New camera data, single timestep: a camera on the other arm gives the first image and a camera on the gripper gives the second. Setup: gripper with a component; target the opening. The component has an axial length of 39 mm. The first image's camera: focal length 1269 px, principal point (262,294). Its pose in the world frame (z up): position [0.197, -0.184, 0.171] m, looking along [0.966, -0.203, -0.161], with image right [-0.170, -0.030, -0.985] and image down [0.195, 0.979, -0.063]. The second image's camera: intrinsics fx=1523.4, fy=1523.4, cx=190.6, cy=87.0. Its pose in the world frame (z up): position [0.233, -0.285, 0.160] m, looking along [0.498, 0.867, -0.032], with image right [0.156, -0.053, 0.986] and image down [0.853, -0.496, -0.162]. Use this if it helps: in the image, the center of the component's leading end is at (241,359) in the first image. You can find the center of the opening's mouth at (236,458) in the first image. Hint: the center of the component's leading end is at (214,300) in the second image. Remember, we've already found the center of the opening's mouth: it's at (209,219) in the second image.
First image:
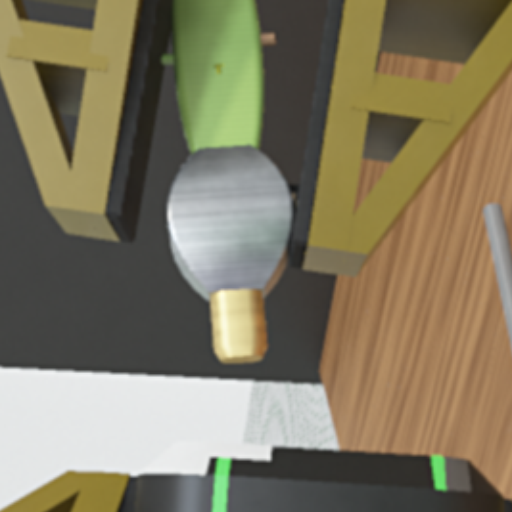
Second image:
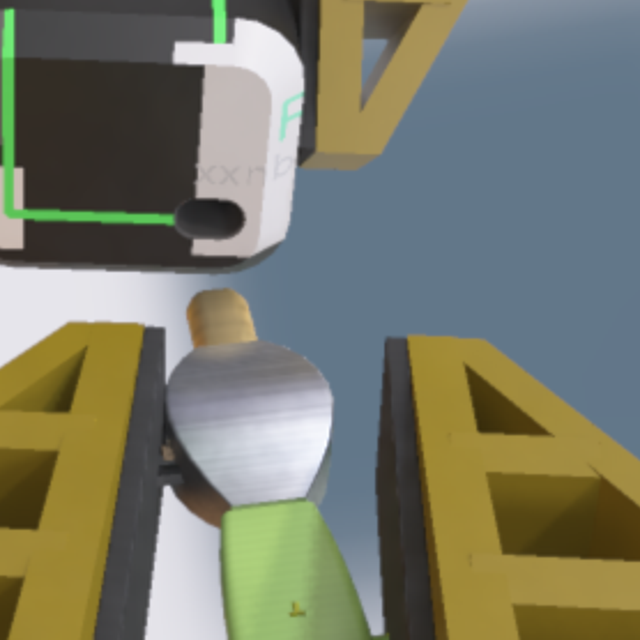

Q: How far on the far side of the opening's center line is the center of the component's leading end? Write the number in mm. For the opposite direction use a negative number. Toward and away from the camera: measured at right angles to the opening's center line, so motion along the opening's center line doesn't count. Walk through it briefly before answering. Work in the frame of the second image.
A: The second image: leading end at (214,300), opening at (209,219)
The first image: leading end at (241,359), opening at (236,458)
Let g be the gap along the axis, d the offset away from the second image's camera, and s the offset to the right in the second image
s ≈ 0.1 mm
In the second image it looks 5.7 mm out along the axis: 0.57 g + 0.82 d = 5.7
In the first image it looks 8.2 mm out along the axis: 1.0 g - 0.08 d = 8.2
Solving: g = 8.3 mm, d = 1.2 mm
Final answer: 1.2
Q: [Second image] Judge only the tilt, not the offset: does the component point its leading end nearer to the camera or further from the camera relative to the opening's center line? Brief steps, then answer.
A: If it were straight, the component would be seen about 38° from end-on
It's seen about 45° from end-on
Its rear end leans 45 - 38 = 7° further from the camera, so its leading end points nearer to the camera
Final answer: Nearer
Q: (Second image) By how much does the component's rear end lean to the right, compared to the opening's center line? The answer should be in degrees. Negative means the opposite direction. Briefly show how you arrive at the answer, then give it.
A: Leading end at (214,300)
20 mm back along its center line: (272,531)
If it were straight, that would be at (224,511)
The difference has a component of 46.9 px to the right
At about 16.82 px/mm, that's 46.9 / 16.82 = 2.8 mm
Its rear end leans asin(2.8 / 20) = 8° that way, so its leading end points to the left
Final answer: 8
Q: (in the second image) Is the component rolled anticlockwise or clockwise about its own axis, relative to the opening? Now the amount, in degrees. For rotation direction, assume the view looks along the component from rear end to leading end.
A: Anticlockwise, 3 deg
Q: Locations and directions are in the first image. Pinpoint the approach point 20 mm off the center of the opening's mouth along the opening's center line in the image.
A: (252,220)
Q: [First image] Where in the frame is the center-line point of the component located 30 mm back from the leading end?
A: (216,39)
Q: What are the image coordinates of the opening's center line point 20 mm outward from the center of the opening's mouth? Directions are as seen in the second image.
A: (218,401)
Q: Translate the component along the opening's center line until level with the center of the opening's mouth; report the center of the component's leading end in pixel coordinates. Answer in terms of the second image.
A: (210,231)
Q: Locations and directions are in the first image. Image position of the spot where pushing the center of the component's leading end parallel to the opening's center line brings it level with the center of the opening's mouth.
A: (234,459)
